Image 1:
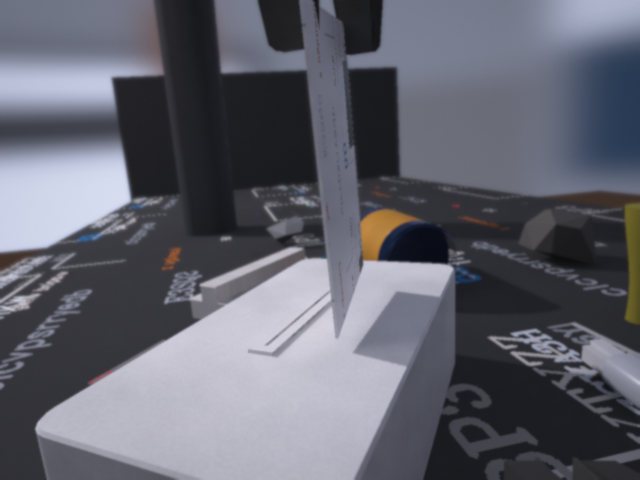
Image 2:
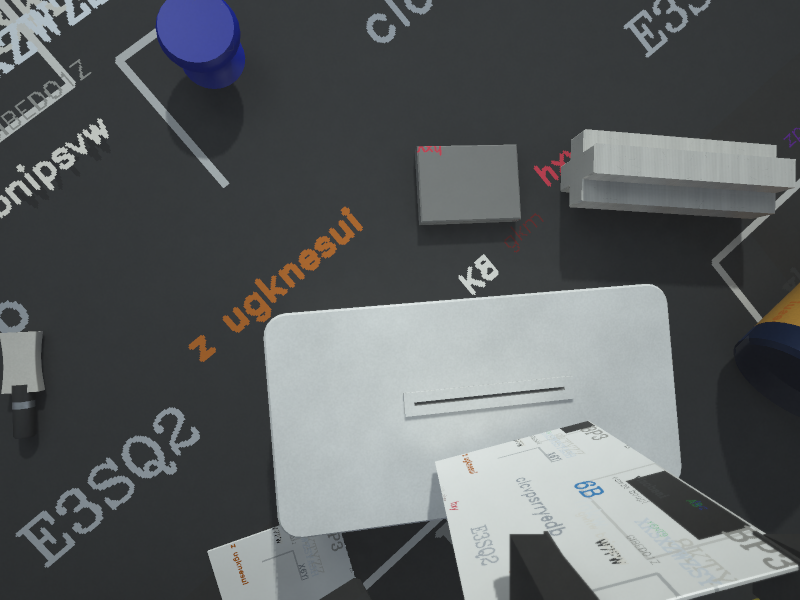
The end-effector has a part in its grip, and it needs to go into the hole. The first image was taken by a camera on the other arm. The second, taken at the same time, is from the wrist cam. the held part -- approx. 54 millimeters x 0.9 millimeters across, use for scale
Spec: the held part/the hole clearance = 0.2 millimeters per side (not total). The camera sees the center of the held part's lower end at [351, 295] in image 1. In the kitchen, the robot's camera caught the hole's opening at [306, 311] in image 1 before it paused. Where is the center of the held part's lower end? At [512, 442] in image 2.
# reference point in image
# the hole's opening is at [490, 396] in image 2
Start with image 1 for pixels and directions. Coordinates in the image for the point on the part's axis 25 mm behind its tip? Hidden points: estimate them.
[345, 224]

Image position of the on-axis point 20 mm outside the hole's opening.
[301, 254]

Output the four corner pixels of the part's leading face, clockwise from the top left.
[360, 266], [363, 266], [339, 336], [336, 336]

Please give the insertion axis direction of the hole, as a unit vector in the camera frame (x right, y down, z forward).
[0.07, 0.98, 0.21]

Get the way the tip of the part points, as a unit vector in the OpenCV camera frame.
[0.10, 0.94, 0.31]

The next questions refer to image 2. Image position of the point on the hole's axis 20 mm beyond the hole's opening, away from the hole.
[510, 408]

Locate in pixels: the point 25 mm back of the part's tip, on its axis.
[532, 468]

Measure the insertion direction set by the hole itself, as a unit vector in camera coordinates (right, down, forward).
[-0.11, 0.02, 0.99]

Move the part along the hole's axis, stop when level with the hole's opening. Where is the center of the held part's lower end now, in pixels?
[506, 438]

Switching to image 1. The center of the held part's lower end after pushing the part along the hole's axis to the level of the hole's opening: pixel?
[352, 310]

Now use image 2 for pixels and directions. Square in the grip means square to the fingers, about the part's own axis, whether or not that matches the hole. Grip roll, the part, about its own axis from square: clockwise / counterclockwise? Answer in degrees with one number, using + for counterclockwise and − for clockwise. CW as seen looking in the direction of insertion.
15

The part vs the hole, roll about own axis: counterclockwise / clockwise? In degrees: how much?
Counterclockwise, 10°

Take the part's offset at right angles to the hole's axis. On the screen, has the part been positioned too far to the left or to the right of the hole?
It has been positioned too far to the right.

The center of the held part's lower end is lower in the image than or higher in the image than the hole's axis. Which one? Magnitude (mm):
Lower, 14.7 mm

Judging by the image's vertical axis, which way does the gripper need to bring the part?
Up

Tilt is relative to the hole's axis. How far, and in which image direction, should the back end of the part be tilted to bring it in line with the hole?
6° to the right

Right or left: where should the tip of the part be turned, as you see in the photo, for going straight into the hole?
left

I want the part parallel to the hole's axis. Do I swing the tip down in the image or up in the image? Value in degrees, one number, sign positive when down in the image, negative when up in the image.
1

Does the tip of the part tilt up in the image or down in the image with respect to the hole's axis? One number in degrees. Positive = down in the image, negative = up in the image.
-1
